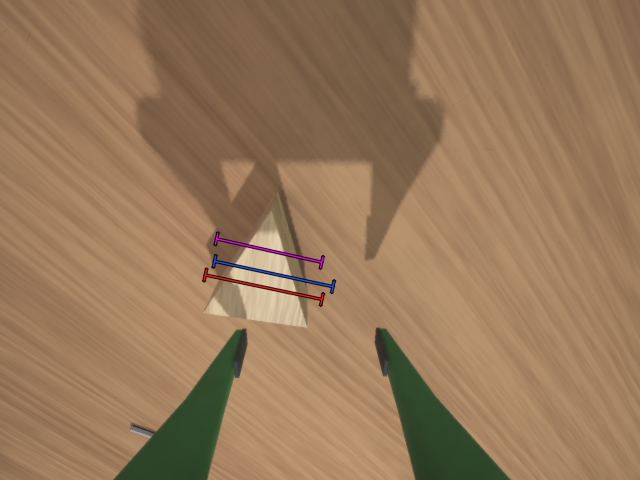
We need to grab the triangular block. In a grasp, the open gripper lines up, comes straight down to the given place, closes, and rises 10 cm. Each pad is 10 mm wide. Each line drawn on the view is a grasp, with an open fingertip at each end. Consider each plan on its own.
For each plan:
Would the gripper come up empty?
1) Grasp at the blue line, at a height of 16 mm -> No.
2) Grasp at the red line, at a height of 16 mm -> No.
